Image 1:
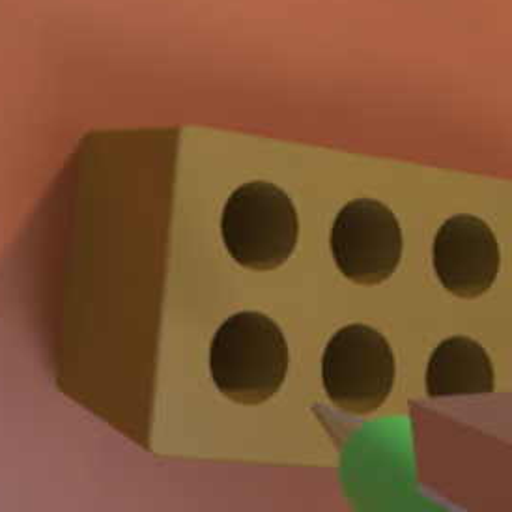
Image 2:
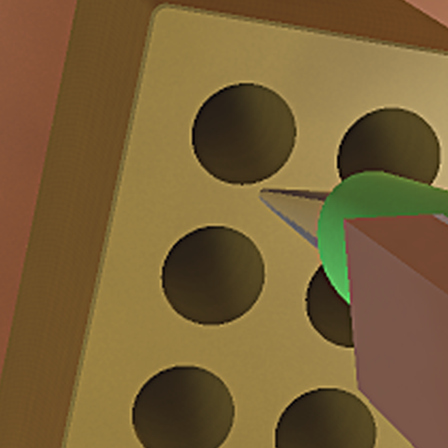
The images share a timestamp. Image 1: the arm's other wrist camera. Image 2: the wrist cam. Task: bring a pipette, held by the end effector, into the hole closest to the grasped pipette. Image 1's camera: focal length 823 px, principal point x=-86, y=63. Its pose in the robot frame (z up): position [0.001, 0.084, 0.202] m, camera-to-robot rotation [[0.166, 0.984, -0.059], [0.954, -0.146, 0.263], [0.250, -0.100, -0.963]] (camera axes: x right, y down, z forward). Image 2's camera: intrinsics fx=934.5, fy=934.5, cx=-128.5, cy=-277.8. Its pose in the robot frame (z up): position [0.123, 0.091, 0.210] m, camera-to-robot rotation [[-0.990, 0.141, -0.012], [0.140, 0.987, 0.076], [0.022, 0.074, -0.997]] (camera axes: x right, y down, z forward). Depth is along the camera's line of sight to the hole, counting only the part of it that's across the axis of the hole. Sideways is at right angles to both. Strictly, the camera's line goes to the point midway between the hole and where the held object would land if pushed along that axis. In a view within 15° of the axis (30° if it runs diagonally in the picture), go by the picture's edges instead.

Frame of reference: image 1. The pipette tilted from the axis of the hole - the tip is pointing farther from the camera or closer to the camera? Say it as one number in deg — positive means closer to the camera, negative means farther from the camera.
-20

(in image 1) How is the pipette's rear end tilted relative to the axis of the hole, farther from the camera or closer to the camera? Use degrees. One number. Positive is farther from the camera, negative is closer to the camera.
-20

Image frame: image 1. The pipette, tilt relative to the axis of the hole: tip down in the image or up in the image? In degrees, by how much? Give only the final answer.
Up, 7 degrees

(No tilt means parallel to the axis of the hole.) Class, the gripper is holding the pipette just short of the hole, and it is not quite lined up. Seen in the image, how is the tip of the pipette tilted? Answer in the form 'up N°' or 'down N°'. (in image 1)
up 7°

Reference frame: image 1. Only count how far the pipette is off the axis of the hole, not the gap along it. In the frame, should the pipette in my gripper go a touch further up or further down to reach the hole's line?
up

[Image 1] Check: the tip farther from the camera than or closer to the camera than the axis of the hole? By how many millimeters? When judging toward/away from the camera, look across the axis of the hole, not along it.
Farther, 2 mm

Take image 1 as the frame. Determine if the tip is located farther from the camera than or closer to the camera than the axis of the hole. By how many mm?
Farther, 2 mm

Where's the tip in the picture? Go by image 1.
x=317, y=408

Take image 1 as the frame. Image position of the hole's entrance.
x=249, y=357

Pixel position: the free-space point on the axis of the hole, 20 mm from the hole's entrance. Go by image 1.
x=317, y=383

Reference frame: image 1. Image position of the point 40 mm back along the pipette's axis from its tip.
x=420, y=493

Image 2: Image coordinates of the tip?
x=266, y=196

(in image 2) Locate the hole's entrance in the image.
x=244, y=134

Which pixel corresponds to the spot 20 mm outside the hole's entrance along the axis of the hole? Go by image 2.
x=295, y=197

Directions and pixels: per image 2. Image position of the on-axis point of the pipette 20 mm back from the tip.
x=328, y=222

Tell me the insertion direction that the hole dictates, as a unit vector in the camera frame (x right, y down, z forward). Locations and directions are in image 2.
[-0.02, -0.07, 1.00]

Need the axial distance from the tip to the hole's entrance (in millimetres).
20 mm

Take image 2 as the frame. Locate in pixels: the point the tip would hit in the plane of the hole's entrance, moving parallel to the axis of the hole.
x=219, y=134

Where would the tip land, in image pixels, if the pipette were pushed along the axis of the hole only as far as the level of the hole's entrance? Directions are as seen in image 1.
x=250, y=380
